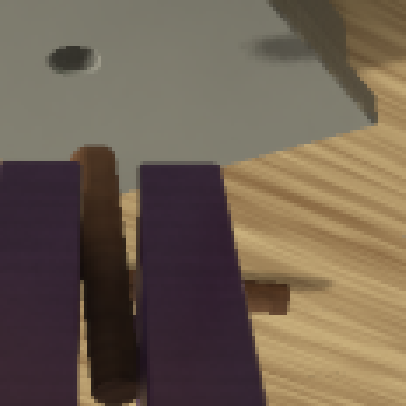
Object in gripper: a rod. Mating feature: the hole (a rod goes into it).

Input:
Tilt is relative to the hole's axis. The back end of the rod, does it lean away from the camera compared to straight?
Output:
No

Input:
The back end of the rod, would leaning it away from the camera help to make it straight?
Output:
Yes

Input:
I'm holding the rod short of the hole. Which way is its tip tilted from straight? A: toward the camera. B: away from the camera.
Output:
B

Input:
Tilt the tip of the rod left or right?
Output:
Right

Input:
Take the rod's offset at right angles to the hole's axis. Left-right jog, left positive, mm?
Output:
2.4 mm

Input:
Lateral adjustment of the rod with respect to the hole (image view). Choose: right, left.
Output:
Left
